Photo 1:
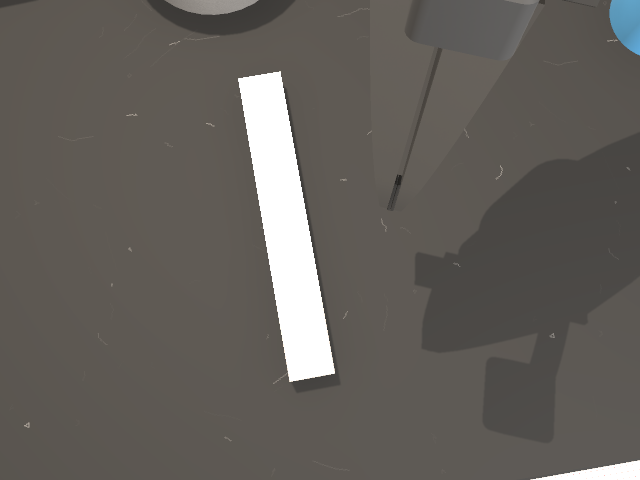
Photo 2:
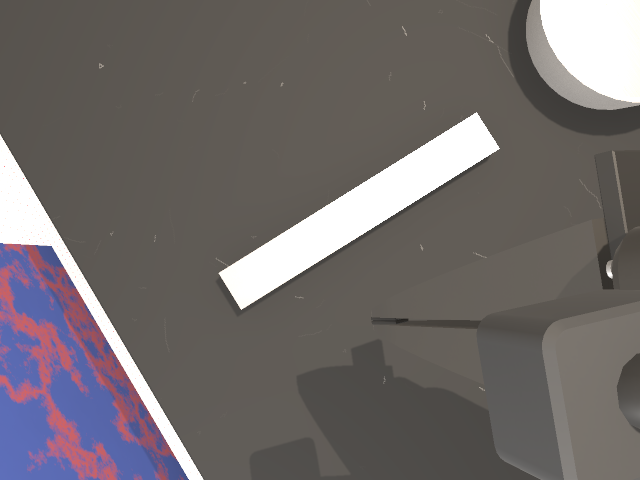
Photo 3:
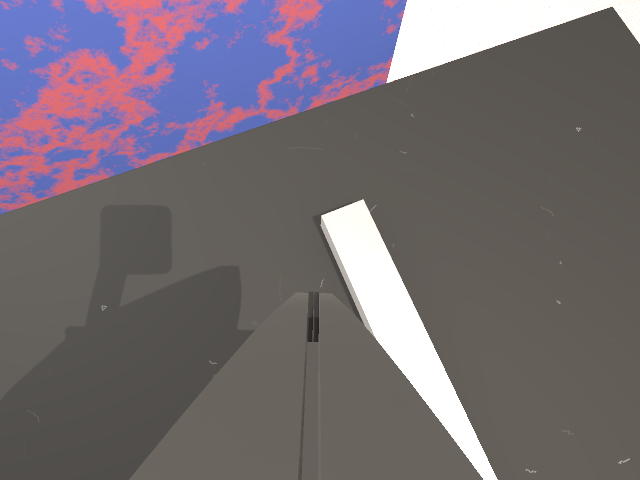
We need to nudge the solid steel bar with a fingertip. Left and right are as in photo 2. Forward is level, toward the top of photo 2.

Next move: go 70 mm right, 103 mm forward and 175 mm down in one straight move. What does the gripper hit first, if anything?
The solid steel bar
